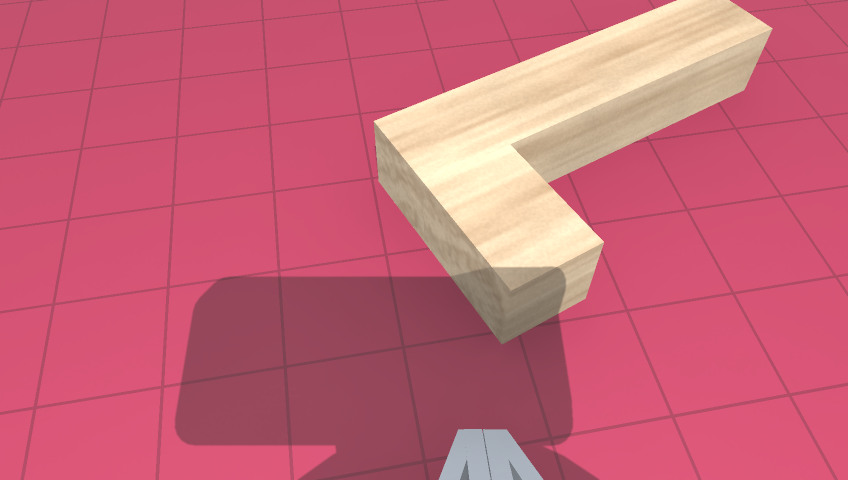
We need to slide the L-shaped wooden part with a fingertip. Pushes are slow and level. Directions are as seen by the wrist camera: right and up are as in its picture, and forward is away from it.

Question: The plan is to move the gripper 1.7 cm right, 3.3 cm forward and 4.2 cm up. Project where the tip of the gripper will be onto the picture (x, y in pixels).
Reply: [543, 229]

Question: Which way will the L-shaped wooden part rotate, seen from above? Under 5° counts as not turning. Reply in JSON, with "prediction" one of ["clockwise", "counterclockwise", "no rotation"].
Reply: {"prediction": "no rotation"}
